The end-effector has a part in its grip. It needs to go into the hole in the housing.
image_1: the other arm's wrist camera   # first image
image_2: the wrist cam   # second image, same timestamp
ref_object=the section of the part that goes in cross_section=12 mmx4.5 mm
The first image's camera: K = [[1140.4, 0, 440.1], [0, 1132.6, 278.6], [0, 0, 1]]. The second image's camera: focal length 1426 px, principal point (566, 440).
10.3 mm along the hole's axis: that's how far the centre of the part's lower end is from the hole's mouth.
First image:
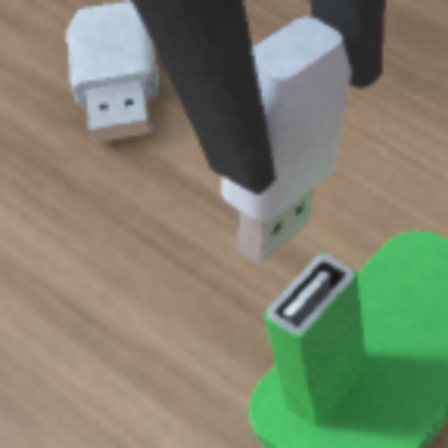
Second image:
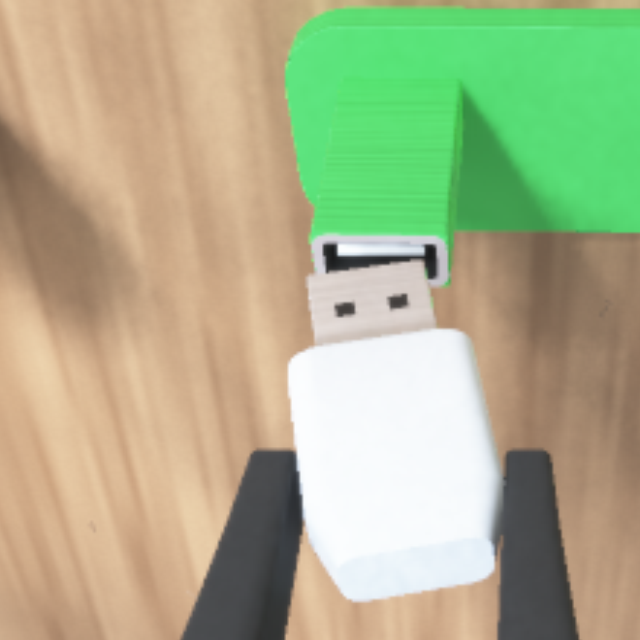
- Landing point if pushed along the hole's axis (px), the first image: (281, 275)
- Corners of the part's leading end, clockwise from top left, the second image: (305, 274), (423, 257), (426, 288), (311, 305)
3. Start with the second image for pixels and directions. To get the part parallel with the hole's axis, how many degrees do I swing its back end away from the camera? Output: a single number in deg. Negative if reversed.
-2
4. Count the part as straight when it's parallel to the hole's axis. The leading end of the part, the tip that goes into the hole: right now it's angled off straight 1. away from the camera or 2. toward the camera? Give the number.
2
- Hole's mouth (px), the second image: (380, 260)
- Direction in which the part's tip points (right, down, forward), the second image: [-0.21, -0.77, 0.61]
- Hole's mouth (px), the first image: (310, 293)
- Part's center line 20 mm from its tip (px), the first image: (284, 139)
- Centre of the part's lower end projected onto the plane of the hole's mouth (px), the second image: (376, 218)
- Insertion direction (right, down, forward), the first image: [0.00, 0.57, 0.82]
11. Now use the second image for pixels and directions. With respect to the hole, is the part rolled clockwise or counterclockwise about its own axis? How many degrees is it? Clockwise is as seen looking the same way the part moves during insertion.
0 deg
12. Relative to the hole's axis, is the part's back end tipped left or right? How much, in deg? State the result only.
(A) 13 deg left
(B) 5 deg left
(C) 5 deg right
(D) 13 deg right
D
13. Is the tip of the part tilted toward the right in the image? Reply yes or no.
no
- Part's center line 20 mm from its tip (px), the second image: (392, 429)
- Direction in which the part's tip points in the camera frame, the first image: [-0.18, 0.66, 0.73]
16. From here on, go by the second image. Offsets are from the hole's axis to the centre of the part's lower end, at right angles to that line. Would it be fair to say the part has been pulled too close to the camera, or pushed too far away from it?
pulled
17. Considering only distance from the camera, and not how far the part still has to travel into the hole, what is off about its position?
It is too close to the camera
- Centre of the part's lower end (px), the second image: (366, 281)
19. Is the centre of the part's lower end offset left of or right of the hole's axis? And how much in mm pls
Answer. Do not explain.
1.2 mm left
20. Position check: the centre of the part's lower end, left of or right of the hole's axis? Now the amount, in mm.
1.2 mm left
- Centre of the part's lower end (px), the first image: (273, 237)
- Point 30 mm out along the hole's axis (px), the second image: (353, 461)
